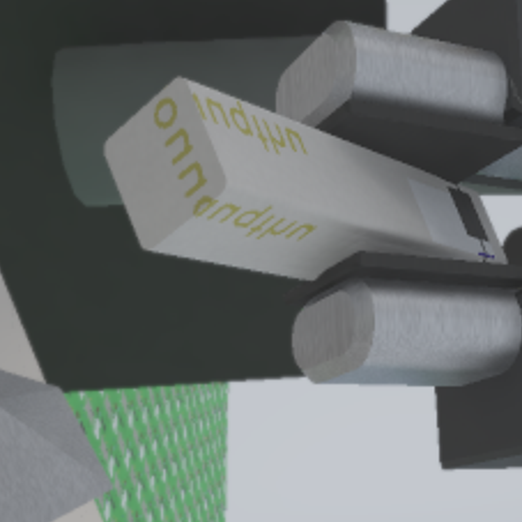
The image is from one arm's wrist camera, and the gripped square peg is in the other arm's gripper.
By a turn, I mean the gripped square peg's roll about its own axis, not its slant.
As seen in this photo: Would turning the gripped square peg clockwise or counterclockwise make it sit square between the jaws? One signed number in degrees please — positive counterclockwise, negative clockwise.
-19.2
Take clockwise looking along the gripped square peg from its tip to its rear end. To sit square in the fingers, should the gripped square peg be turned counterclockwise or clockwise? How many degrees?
19.2° clockwise
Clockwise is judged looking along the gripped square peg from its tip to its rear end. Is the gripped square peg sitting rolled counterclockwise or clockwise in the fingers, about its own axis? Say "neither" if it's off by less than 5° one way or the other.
counterclockwise
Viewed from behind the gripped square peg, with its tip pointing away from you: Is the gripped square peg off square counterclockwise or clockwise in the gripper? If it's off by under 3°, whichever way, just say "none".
clockwise
